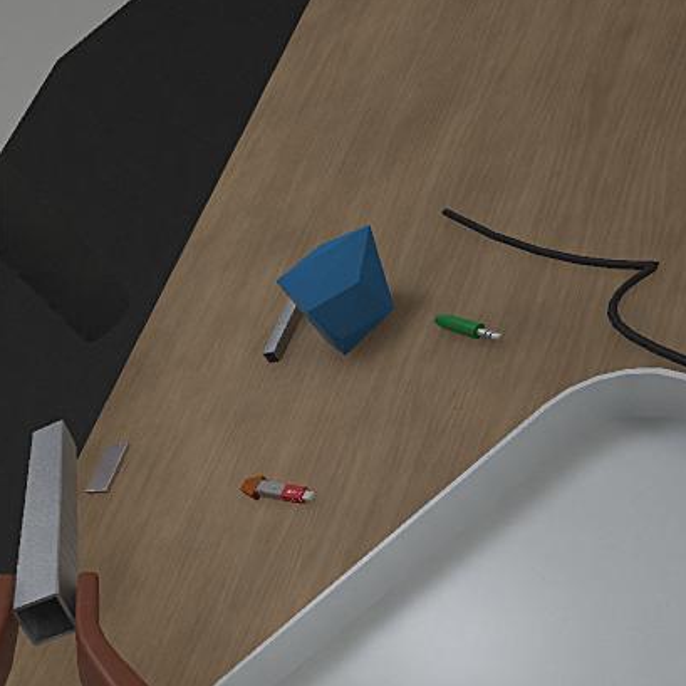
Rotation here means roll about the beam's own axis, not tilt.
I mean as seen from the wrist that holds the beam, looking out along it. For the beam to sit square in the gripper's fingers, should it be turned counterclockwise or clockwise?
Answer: Clockwise
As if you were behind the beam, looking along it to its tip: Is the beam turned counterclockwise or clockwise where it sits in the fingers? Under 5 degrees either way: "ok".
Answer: Counterclockwise
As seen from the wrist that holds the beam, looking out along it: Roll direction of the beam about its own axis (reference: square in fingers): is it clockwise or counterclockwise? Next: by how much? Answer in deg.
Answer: Counterclockwise, 21 degrees
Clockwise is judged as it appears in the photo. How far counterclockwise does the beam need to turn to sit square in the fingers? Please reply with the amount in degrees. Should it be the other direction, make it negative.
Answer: -21
